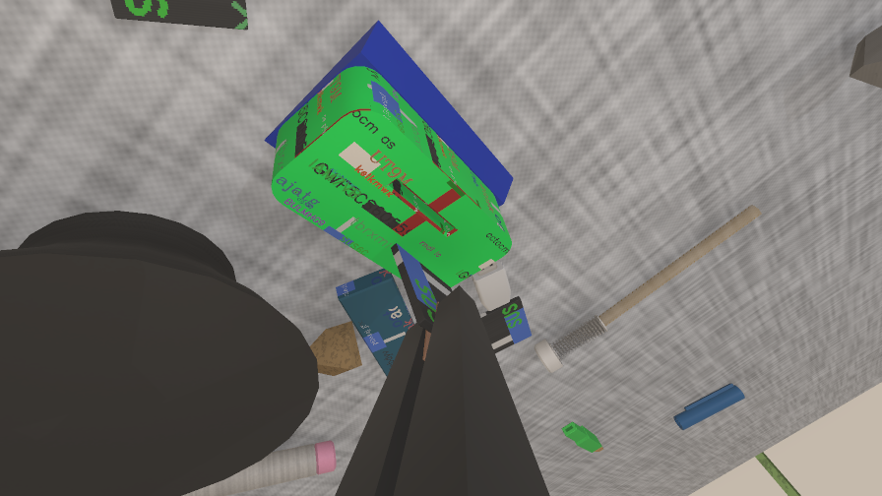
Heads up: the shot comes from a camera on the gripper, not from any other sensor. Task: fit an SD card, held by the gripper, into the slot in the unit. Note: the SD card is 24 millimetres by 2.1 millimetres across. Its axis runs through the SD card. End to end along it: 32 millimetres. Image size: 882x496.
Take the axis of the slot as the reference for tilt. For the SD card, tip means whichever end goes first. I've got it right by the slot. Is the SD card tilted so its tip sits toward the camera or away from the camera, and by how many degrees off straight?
Tip away from the camera, 15.1°

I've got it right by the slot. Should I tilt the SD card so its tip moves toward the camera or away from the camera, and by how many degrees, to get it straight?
Tip toward the camera, 15.1°

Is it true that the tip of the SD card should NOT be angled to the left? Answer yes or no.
yes

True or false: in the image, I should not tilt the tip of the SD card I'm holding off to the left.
True

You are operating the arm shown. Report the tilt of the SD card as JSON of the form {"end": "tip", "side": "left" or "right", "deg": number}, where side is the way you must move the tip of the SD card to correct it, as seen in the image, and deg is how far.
{"end": "tip", "side": "right", "deg": 7.9}

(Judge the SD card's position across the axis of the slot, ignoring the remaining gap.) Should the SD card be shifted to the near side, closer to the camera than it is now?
Yes

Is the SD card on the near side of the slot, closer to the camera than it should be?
No

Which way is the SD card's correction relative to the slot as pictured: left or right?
Right

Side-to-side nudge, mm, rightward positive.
4 mm
